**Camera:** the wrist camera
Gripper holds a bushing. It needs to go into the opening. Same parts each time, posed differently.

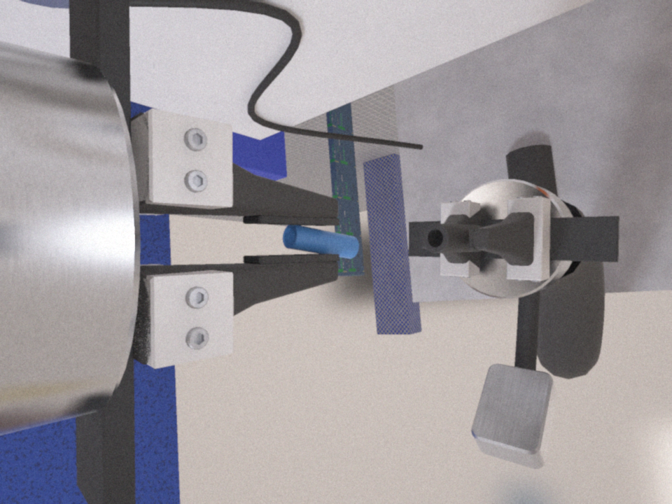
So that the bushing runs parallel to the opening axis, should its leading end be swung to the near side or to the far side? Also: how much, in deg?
far side, 1°

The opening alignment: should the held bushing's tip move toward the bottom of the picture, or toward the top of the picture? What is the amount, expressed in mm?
up, 3.4 mm
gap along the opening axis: 55.8 mm

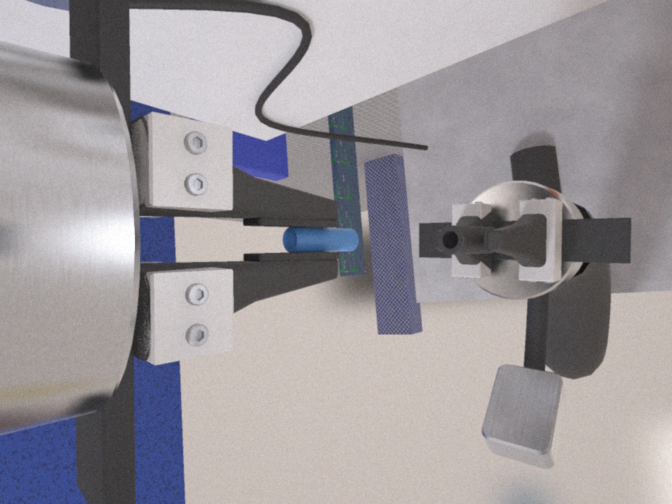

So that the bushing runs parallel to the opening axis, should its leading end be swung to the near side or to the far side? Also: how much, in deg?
0°

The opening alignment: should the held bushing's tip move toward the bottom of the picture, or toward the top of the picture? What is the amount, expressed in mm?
0.0 mm
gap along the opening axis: 61.7 mm

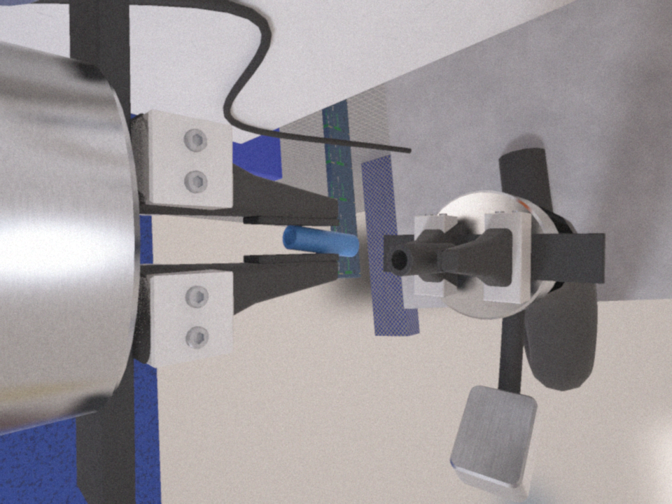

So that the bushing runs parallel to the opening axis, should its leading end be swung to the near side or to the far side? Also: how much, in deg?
far side, 1°

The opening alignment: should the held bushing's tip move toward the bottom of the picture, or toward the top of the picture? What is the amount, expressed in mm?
down, 5.7 mm
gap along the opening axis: 29.5 mm

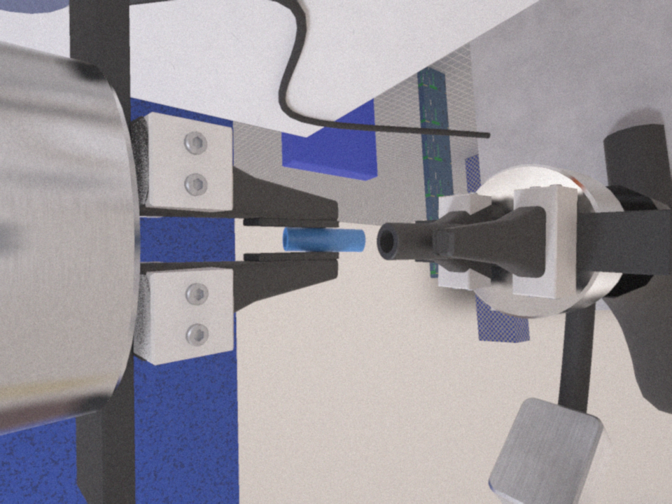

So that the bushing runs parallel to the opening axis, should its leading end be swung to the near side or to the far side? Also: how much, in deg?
far side, 9°

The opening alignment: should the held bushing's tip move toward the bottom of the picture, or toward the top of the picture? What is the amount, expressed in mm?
down, 0.2 mm
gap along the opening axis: 9.5 mm

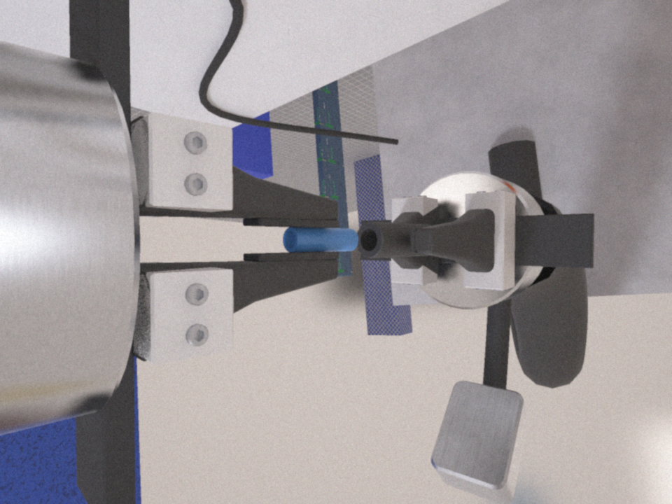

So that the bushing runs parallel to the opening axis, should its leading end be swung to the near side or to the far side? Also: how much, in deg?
0°

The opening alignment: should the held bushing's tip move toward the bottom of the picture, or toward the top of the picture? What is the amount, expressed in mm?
down, 0.1 mm
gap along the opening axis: 9.5 mm

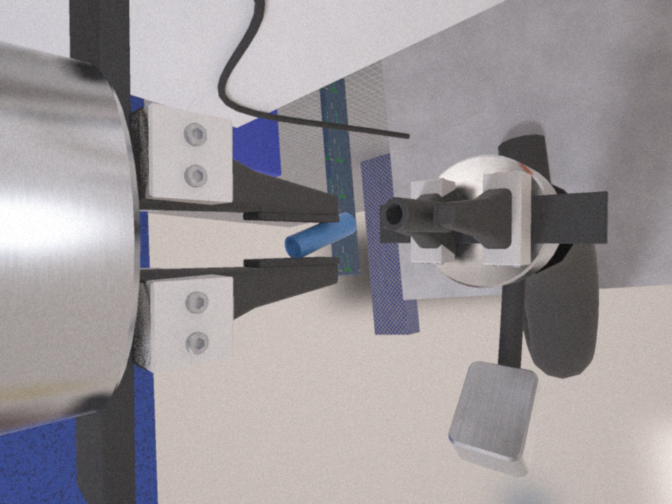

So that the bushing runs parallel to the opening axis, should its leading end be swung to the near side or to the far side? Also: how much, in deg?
near side, 4°

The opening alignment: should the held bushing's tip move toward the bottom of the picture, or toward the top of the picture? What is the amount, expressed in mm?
up, 4.1 mm
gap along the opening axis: 24.0 mm
